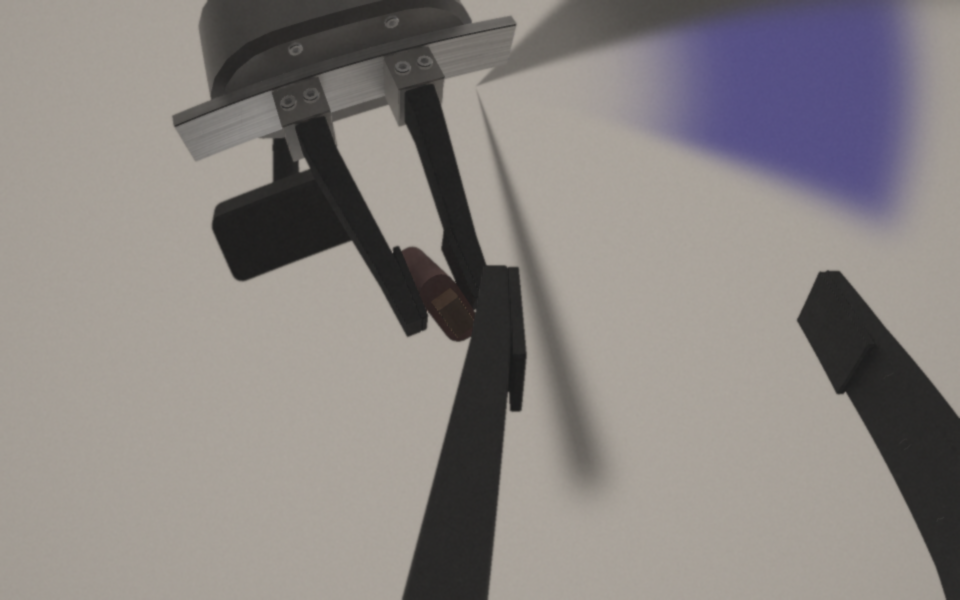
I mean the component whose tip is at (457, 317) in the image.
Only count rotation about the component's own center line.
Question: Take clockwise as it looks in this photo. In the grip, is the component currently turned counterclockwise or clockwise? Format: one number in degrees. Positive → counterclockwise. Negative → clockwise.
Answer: 16

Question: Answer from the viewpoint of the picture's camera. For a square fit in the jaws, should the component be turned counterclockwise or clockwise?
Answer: Clockwise

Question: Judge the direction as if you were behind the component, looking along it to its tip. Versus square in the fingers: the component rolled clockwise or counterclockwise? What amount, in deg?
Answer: Clockwise, 16 deg

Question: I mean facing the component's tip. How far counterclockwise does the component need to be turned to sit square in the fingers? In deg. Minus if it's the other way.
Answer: -16
